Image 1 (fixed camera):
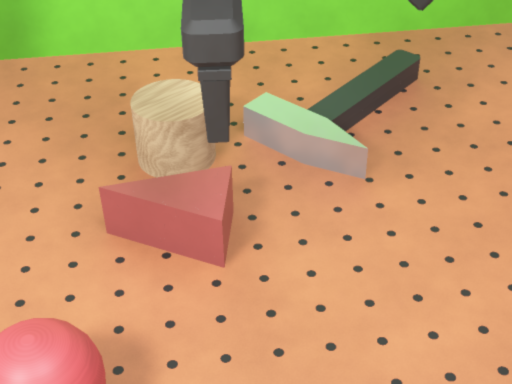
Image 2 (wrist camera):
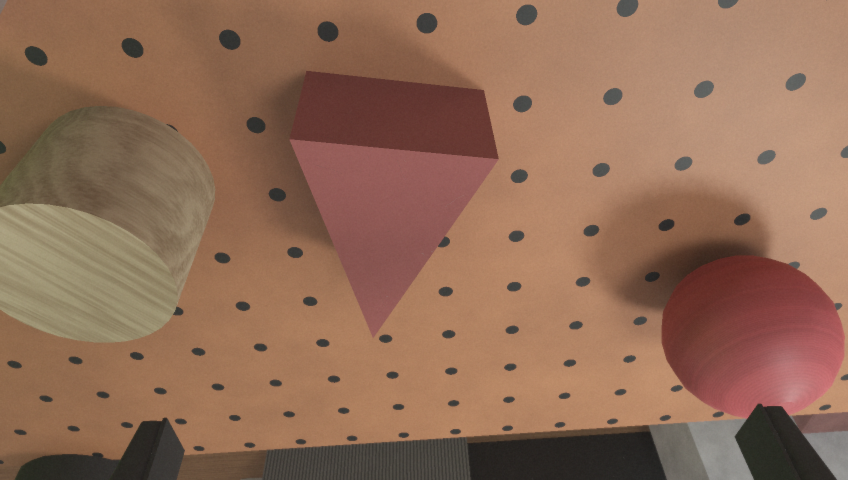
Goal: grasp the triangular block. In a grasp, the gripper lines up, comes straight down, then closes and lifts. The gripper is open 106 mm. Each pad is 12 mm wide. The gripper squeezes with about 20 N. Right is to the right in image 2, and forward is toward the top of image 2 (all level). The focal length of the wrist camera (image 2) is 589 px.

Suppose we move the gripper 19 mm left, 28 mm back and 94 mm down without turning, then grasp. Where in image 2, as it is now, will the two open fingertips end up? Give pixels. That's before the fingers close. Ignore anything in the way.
[222, 220] and [539, 215]

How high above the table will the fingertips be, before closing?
37 mm

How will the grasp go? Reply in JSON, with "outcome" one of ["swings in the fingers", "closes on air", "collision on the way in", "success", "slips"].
{"outcome": "success"}
